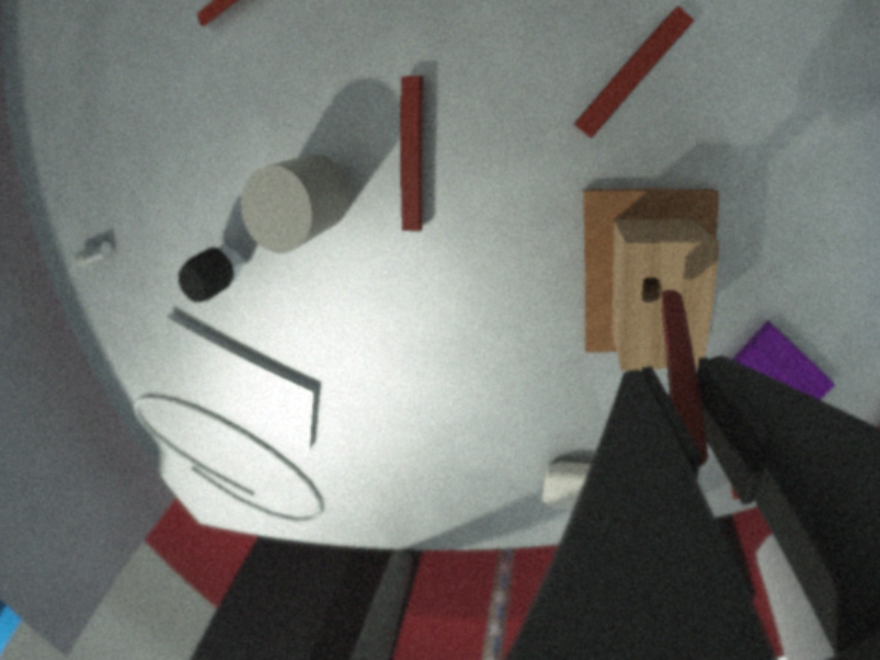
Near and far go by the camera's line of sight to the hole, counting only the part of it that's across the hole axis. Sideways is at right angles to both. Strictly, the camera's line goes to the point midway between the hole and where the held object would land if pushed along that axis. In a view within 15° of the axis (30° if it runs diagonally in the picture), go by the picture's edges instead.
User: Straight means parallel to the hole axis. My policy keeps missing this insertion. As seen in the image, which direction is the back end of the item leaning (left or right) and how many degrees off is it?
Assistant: Left, 10 degrees
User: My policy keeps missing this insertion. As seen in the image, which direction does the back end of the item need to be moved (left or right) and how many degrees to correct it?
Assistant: Right, 10 degrees
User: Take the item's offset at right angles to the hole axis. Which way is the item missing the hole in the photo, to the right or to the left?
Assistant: It's missing it to the right.
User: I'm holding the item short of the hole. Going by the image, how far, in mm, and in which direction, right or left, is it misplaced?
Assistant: 3 mm, right
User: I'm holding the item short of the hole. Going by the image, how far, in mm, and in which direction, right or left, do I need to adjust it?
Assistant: 3 mm, left
